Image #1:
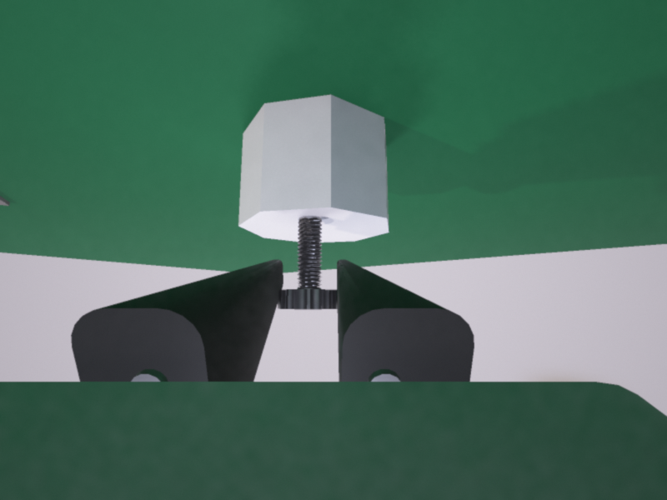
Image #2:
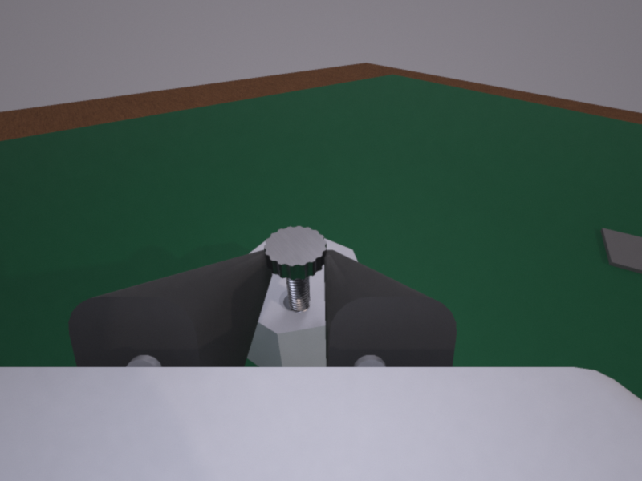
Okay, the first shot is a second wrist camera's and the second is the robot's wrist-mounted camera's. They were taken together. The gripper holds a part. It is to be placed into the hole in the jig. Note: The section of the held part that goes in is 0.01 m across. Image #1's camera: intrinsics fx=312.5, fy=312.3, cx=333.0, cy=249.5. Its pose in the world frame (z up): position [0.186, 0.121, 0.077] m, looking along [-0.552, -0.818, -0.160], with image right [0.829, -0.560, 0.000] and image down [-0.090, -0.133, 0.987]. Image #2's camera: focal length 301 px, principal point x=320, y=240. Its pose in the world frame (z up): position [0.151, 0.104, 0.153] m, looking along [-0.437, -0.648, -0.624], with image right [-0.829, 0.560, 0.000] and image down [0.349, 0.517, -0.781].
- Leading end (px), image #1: x=310, y=218
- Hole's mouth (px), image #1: x=317, y=220
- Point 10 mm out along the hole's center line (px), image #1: x=317, y=244
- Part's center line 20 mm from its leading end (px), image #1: x=309, y=268
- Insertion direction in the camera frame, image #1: [0.00, -0.99, 0.16]
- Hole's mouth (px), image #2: x=294, y=299
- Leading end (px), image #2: x=299, y=304
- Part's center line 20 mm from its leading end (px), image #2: x=297, y=273
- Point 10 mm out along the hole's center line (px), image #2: x=293, y=284
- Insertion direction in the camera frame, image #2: [0.00, 0.78, 0.62]
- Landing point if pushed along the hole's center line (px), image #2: x=299, y=305
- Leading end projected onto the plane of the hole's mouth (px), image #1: x=310, y=218
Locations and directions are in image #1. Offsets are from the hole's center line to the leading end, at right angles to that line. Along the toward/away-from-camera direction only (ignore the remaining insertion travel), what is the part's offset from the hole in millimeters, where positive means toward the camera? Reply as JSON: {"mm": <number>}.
{"mm": 3.3}
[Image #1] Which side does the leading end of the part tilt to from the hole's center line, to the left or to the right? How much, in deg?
0°
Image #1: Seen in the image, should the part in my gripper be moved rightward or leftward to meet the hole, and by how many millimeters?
Rightward, 2.9 mm
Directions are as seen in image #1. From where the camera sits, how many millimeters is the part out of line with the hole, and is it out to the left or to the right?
2.9 mm, to the left
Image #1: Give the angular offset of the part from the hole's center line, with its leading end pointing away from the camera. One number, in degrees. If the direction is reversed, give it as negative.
0
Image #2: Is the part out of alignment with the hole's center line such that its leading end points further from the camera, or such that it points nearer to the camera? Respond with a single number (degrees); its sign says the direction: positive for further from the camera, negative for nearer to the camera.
0
